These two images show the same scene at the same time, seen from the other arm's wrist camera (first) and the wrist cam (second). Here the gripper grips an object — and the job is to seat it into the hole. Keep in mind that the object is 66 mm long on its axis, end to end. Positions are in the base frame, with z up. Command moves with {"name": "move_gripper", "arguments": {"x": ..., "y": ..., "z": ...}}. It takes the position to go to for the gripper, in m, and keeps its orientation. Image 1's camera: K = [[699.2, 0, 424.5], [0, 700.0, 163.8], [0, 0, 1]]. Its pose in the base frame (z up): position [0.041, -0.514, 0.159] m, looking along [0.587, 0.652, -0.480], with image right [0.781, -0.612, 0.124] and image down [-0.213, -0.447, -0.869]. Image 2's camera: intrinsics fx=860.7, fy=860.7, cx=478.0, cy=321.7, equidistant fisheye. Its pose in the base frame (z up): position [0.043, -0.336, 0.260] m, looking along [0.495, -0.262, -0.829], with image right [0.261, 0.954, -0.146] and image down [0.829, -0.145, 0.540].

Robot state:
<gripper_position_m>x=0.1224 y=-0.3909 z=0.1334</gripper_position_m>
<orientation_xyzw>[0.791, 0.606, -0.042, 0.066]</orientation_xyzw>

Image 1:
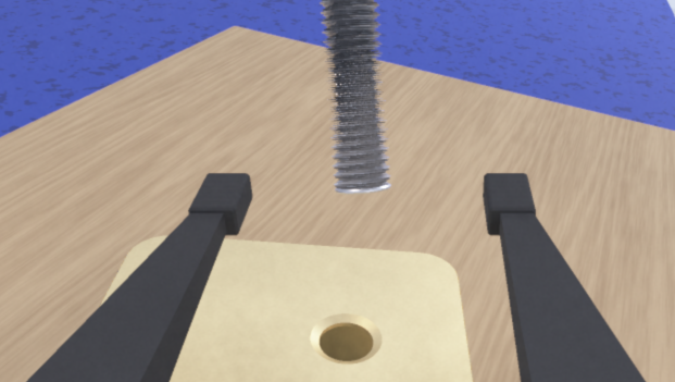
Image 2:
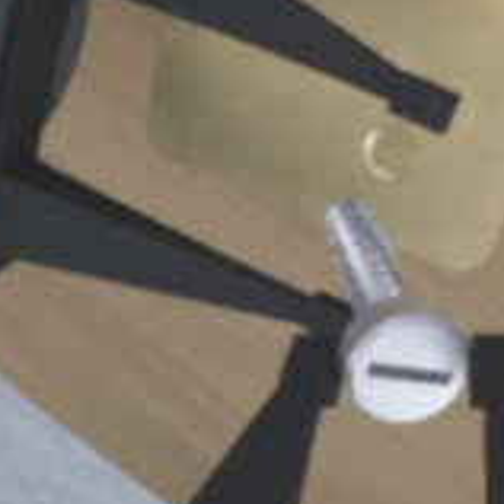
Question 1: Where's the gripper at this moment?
x=0.1224 y=-0.3909 z=0.1334

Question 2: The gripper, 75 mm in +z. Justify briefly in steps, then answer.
Now at x=0.1224 y=-0.3909 z=0.1334
Move by x=0.0000 y=0.0000 z=0.0750
x: 0.1224 + 0.0000 = 0.1224
y: -0.3909 + 0.0000 = -0.3909
z: 0.1334 + 0.0750 = 0.2084
=> {"name": "move_gripper", "arguments": {"x": 0.1224, "y": -0.3909, "z": 0.2084}}
